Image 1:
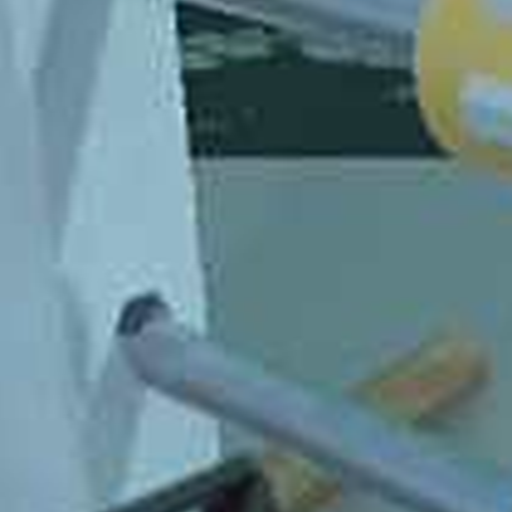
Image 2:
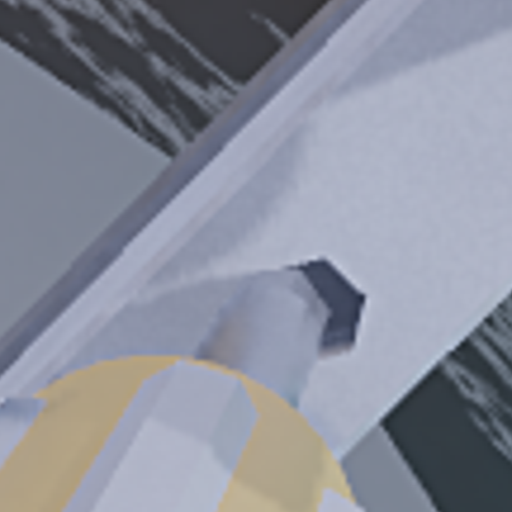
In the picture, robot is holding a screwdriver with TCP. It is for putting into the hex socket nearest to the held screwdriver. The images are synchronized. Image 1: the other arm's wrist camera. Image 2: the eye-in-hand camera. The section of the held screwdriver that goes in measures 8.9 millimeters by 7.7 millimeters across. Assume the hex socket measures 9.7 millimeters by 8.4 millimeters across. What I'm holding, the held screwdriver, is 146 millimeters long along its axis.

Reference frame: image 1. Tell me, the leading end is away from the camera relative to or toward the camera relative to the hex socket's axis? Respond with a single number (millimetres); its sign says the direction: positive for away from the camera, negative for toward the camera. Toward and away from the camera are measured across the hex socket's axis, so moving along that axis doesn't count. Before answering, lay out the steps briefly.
Image 1: leading end at (153,350), hex socket at (143,325)
Image 2: leading end at (277,314), hex socket at (310,312)
Let g be the gap along the axis, d the offset away from image 1's camera, and s the offset downward in image 1
s ≈ 2.3 mm
In image 1 it looks 2.3 mm out along the axis: 0.69 g + 0.73 d = 2.3
In image 2 it looks 1.0 mm out along the axis: 0.23 g + 0.89 d + 0.38 s = 1.0
Solving: g = 4.4 mm, d = -1.0 mm
So: -1.0
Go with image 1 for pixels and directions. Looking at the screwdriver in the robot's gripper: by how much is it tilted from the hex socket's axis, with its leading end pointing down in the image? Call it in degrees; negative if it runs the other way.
-1
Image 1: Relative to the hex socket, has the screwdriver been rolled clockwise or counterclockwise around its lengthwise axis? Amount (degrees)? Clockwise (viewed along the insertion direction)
clockwise, 10 degrees
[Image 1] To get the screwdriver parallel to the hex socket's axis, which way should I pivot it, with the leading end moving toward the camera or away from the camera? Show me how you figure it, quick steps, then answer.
If it were straight, the screwdriver would be seen about 44° from end-on
It's seen about 42° from end-on
Its rear end leans 44 - 42 = 2° toward the camera, so its leading end points away from the camera
So: toward
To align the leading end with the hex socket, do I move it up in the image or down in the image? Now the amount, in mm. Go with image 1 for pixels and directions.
up, 2.3 mm
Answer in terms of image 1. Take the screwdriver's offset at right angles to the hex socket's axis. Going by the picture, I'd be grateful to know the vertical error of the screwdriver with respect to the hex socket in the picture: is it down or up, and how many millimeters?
Down, 2.3 mm
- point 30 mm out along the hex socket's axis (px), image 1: (307,394)
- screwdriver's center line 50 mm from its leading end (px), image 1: (432,479)
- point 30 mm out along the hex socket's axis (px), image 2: (286,400)
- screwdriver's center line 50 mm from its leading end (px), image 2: (207,458)
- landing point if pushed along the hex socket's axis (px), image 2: (281,302)
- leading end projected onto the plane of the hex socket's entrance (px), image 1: (130,340)
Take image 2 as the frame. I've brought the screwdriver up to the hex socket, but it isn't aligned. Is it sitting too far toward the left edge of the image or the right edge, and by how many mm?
The left edge, 2.5 mm
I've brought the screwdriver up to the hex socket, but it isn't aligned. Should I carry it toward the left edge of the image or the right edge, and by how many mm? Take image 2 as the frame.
The right edge, 2.5 mm
